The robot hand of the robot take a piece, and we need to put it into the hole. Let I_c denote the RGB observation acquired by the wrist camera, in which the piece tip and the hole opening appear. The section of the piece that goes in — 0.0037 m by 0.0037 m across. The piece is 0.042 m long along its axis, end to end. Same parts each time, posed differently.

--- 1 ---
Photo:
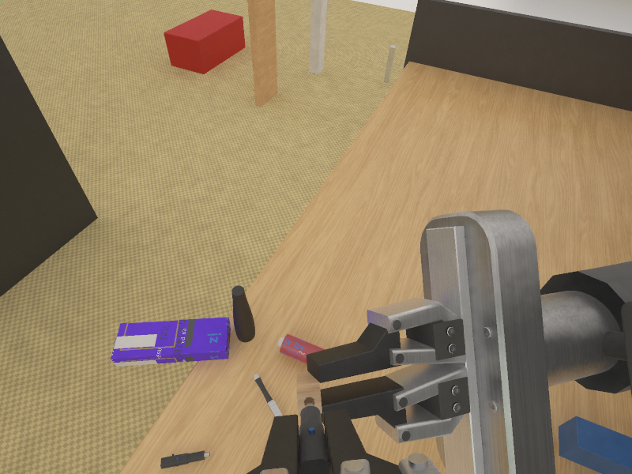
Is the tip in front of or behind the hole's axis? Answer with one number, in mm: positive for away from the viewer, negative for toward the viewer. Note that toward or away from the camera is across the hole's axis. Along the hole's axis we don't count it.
0.0
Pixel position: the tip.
[309, 407]
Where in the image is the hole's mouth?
[309, 402]
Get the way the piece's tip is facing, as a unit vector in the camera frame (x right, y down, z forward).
[-0.05, 0.01, 1.00]
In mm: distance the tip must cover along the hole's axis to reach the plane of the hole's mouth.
4.7 mm

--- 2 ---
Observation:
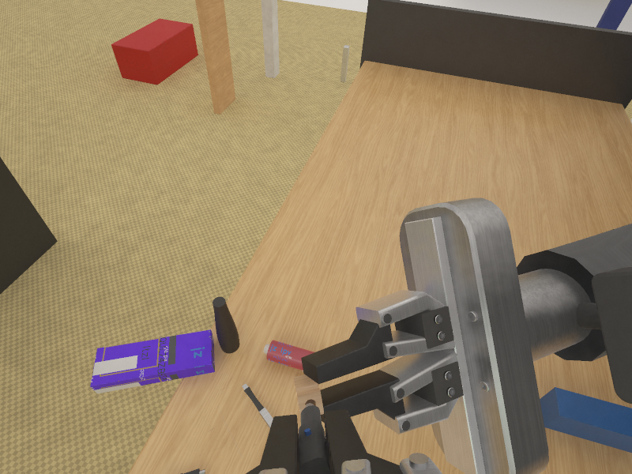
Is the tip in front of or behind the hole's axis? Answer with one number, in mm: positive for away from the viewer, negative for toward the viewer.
-1.3
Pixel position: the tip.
[309, 407]
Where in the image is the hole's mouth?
[310, 404]
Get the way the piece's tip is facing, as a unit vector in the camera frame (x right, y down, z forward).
[-0.05, 0.01, 1.00]
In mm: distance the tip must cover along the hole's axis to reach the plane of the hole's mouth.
5.4 mm

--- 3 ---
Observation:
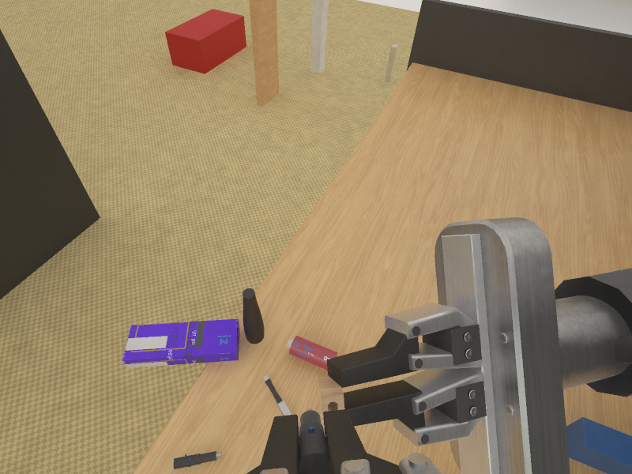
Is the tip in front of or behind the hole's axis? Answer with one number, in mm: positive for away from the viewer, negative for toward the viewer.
-3.0
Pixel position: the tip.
[309, 413]
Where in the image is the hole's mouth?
[333, 407]
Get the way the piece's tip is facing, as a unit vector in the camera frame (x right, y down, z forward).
[-0.05, 0.10, 0.99]
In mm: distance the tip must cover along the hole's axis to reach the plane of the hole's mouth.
8.9 mm

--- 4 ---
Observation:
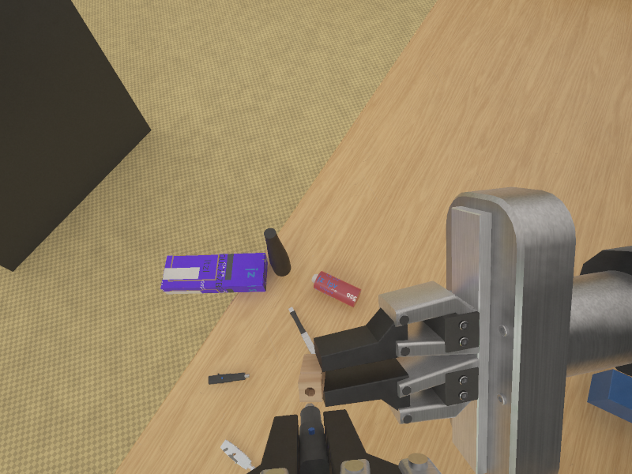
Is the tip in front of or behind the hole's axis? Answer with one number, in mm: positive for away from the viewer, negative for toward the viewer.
-1.4
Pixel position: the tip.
[309, 407]
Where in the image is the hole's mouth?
[310, 392]
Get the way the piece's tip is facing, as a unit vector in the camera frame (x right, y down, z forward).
[-0.05, 0.01, 1.00]
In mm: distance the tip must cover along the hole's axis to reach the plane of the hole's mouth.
11.3 mm

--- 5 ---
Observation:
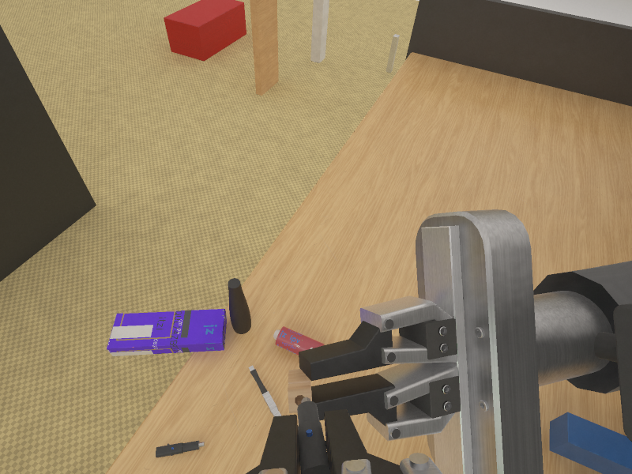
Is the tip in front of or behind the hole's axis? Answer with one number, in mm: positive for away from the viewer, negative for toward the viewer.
-2.0
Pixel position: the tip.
[306, 401]
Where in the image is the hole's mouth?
[300, 400]
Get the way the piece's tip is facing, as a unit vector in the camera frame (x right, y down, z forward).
[-0.10, -0.08, 0.99]
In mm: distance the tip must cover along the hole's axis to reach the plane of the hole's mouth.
5.8 mm

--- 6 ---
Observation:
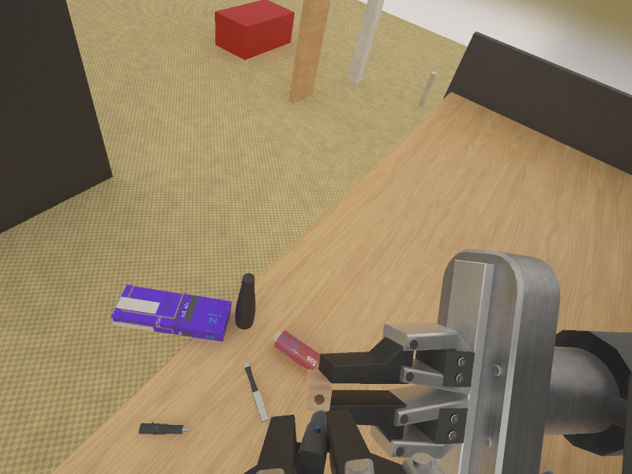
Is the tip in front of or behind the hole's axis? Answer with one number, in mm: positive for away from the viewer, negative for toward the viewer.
1.4
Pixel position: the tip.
[322, 414]
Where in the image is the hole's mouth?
[319, 399]
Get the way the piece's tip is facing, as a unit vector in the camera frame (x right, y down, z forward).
[0.10, 0.12, 0.99]
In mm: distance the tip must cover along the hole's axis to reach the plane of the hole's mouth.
10.9 mm

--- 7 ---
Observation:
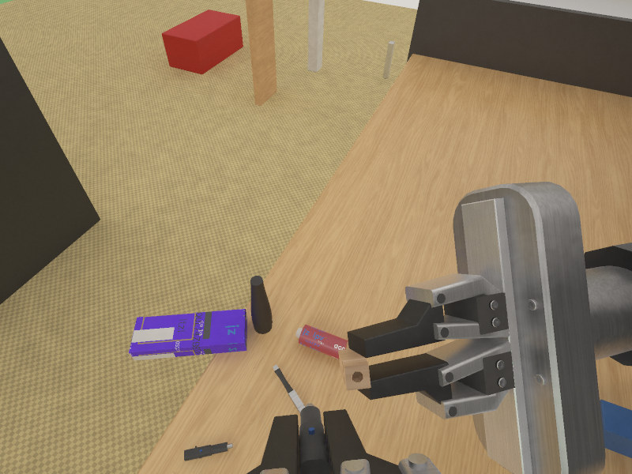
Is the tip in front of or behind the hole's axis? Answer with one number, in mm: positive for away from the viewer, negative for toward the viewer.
6.6
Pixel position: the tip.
[309, 407]
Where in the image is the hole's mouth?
[357, 377]
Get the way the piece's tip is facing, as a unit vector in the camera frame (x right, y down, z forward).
[-0.05, 0.01, 1.00]
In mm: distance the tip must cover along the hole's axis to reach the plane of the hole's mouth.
0.2 mm

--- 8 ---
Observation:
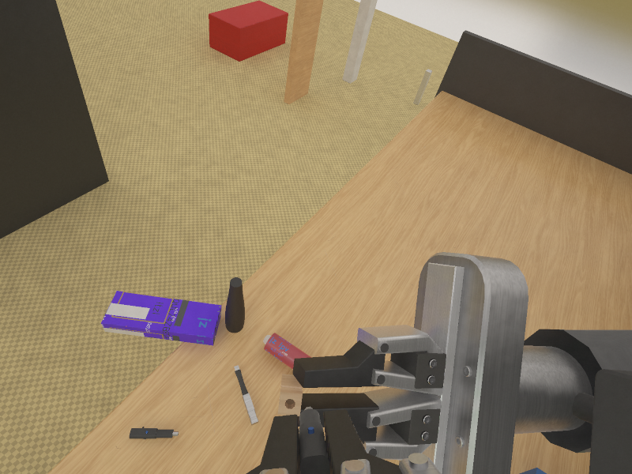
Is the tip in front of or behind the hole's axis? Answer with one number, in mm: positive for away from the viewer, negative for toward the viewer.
-3.2
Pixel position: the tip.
[308, 411]
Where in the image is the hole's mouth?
[290, 404]
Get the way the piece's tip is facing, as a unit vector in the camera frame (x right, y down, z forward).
[-0.06, 0.07, 1.00]
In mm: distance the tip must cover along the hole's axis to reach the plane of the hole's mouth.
14.8 mm
